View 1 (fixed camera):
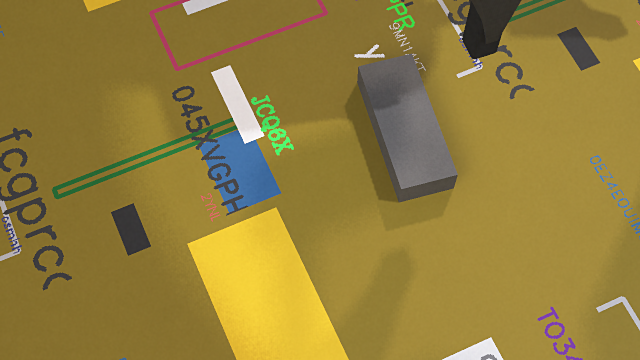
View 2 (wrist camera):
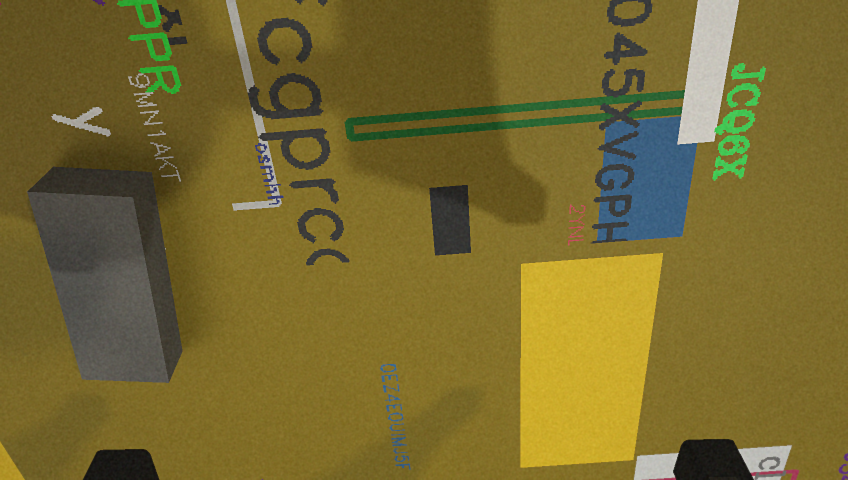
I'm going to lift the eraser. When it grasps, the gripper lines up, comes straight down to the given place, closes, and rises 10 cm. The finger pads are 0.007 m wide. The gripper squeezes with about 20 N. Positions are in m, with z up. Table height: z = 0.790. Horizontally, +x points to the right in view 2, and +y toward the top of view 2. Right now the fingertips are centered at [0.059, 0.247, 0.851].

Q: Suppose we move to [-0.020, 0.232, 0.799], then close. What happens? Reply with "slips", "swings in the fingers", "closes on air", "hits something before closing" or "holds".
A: holds

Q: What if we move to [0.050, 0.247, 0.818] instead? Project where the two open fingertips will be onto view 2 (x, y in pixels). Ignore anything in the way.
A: [164, 349] and [591, 343]

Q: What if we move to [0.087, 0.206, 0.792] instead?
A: [341, 389] and [670, 384]

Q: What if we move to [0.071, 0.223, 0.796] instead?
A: [280, 360] and [633, 354]
